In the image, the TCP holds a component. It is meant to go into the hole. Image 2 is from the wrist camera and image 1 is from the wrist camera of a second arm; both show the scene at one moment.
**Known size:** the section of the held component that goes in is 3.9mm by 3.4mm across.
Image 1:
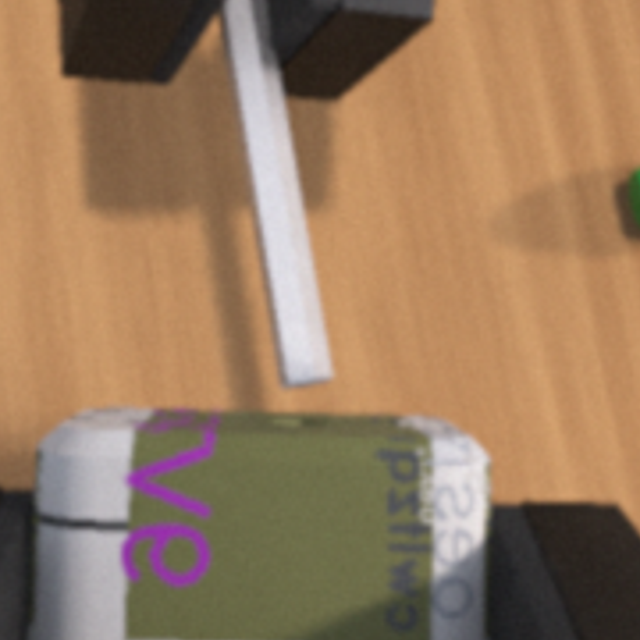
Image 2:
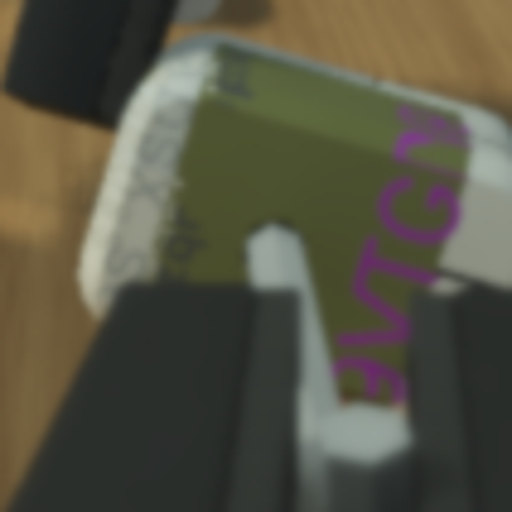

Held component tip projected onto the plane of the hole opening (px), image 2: (275, 236)
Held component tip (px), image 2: (273, 249)
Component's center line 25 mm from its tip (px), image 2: (322, 484)
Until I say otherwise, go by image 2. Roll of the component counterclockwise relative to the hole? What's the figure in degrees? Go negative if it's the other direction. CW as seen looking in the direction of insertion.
+19
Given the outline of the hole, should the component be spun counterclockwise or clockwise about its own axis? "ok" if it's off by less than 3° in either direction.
Clockwise
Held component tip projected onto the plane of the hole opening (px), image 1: (305, 423)
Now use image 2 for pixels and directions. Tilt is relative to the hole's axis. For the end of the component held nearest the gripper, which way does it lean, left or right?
right
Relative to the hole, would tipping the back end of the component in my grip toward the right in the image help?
No
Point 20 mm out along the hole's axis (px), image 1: (307, 146)
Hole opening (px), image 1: (300, 422)
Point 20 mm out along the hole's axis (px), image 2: (259, 364)
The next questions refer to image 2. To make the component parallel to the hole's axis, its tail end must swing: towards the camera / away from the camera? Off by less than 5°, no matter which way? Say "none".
Towards
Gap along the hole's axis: 2.7 mm
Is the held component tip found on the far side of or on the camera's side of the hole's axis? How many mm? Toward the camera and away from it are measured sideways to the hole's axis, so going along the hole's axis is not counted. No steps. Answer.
Camera's side, 1.0 mm
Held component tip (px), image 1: (306, 384)
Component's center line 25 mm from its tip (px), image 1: (250, 57)
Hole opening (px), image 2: (275, 251)
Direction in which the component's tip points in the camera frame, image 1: [0.16, 0.96, -0.23]
